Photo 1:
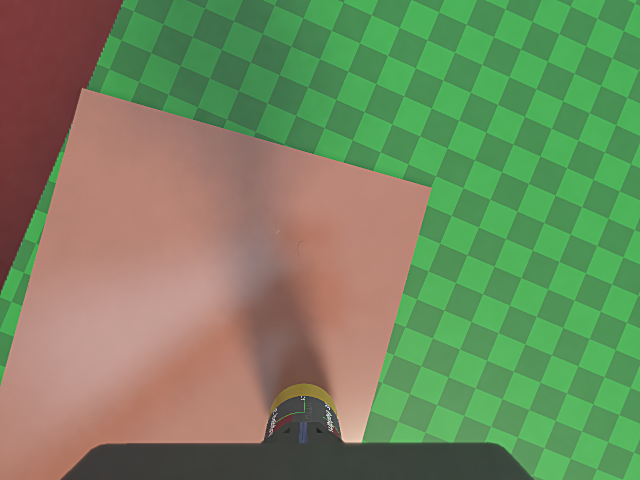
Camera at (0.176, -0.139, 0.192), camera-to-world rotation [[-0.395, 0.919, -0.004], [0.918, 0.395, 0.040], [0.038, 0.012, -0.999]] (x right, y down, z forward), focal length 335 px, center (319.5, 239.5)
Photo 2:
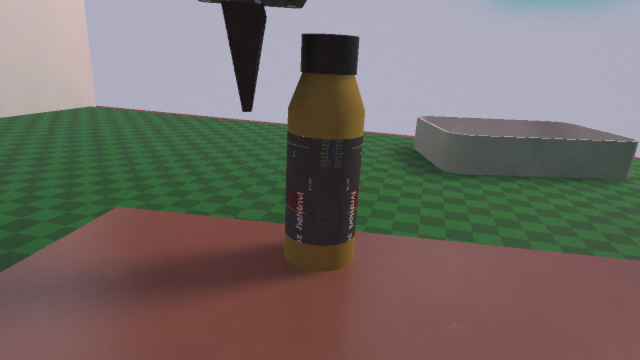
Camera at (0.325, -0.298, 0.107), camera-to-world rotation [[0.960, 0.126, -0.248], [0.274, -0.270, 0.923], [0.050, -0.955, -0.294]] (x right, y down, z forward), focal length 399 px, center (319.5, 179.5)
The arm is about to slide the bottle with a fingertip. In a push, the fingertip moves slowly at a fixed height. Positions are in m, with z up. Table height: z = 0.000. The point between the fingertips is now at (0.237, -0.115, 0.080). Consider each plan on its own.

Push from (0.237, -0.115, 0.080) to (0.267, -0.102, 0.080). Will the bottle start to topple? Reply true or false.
true

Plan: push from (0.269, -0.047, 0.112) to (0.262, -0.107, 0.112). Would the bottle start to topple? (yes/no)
yes

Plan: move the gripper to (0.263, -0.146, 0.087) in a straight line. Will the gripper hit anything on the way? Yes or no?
No
